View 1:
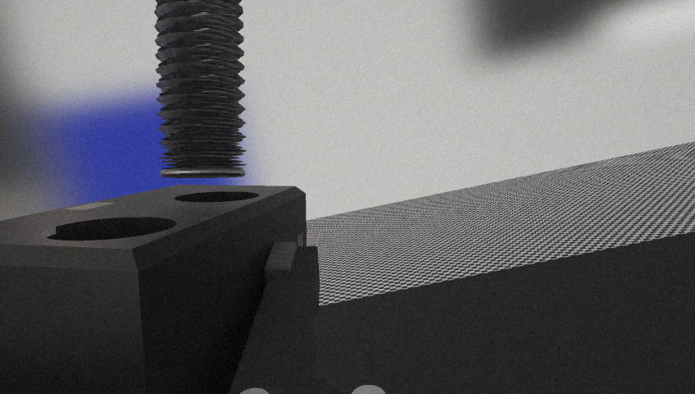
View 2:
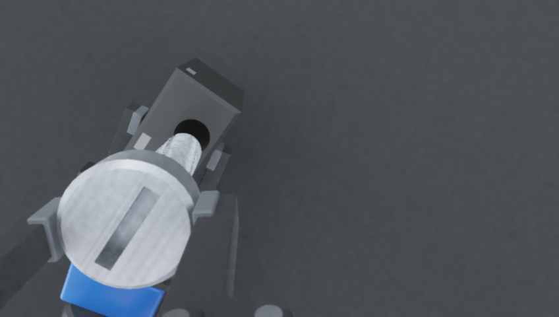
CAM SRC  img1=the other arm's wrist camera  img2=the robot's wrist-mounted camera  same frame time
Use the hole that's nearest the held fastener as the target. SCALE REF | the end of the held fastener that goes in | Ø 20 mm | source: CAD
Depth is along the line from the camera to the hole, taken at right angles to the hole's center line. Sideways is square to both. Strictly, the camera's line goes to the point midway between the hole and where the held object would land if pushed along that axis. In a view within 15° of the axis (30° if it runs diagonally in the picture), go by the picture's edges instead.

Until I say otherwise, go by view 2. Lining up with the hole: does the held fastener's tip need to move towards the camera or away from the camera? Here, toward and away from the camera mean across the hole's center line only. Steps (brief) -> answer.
View 2: tip at [183, 150], hole at [191, 136]
View 1: tip at [203, 176], hole at [217, 196]
Let g be the gap along the axis, d the offset away from view 2's camera, and s the offset to the right in view 2
s ≈ -0.3 mm
In view 2 it looks 8.7 mm out along the axis: 0.3 g + 0.95 d = 8.7
In view 1 it looks 4.6 mm out along the axis: 0.99 g - 0.12 d - 0.04 s = 4.6
Solving: g = 5.5 mm, d = 7.4 mm
Final answer: towards

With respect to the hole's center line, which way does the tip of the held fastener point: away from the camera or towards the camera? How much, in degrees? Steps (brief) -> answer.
If it were straight, the held fastener would be seen about 20° from end-on
It's seen about 13° from end-on
Its back end leans 20 - 13 = 7° towards the camera, so its tip points away from the camera
Final answer: away, 7°
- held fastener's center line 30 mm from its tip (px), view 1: [200, 47]
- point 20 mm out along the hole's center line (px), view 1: [214, 114]
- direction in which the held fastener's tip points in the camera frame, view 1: [0.02, 1.00, 0.01]
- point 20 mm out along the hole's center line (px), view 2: [186, 146]
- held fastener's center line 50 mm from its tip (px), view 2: [168, 171]
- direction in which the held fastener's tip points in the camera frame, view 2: [-0.10, -0.21, 0.97]
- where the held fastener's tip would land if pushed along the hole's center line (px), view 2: [185, 147]
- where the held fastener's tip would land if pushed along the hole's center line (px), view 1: [204, 200]
